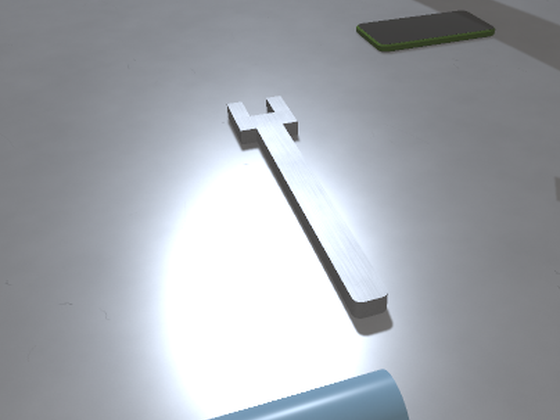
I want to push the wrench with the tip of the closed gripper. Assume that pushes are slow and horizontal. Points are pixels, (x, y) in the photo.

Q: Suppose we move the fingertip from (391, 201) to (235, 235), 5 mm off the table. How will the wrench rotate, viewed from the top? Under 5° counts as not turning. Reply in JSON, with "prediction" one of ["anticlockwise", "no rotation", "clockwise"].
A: {"prediction": "clockwise"}
